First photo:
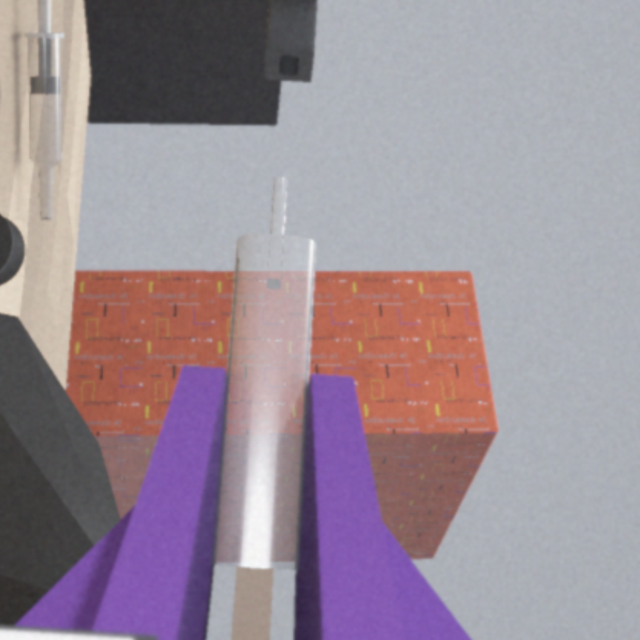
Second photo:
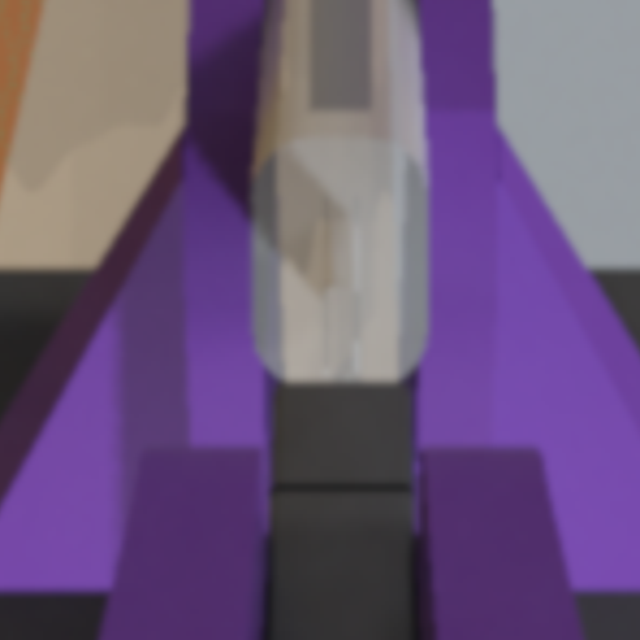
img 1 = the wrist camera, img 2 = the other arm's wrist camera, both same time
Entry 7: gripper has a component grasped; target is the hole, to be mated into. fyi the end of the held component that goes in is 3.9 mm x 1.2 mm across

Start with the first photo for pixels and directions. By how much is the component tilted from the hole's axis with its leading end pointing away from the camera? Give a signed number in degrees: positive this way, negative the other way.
0

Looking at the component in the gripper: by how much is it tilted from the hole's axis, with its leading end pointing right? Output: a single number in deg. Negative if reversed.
0
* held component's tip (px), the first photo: (280, 184)
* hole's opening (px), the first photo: (289, 65)
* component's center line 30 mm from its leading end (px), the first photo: (257, 531)
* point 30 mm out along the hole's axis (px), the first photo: (267, 388)
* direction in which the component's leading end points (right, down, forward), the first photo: [0.06, -0.95, 0.32]
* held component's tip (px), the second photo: (339, 332)
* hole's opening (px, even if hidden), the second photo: (341, 480)
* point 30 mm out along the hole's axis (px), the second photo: (341, 151)
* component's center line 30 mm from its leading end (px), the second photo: (341, 56)
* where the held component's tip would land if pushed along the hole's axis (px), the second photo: (339, 479)
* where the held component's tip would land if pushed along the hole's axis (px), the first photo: (288, 65)
